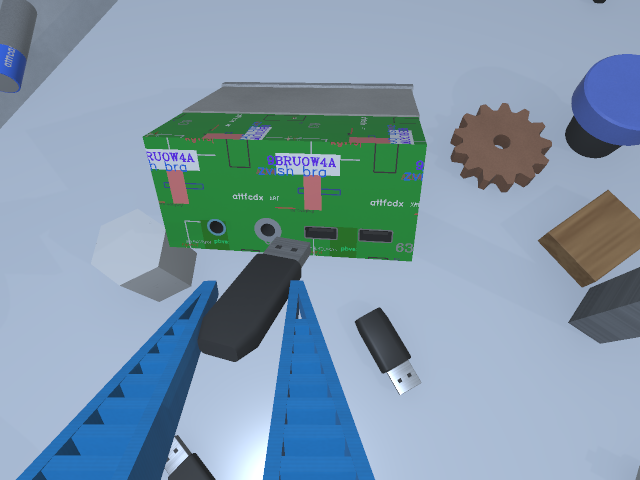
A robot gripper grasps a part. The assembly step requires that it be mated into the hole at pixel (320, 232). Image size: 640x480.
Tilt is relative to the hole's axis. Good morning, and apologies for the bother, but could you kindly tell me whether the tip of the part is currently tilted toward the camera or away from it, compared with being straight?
Toward

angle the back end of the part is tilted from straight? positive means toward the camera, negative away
-4°

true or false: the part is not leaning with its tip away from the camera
true

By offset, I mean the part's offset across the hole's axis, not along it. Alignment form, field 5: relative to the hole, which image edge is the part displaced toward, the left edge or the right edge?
Left edge

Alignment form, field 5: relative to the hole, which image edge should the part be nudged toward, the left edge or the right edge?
Right edge

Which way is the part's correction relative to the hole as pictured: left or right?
Right

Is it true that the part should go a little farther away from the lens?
Yes

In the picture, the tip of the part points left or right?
right
